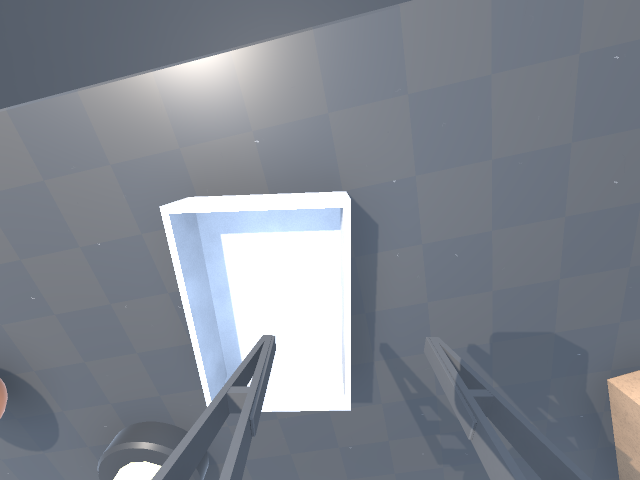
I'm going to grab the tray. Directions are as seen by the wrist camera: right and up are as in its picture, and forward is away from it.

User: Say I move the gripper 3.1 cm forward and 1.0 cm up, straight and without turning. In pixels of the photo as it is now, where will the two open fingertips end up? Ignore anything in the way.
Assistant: [287, 294] and [398, 295]

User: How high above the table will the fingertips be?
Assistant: 5.8 cm

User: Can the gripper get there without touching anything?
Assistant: Yes.
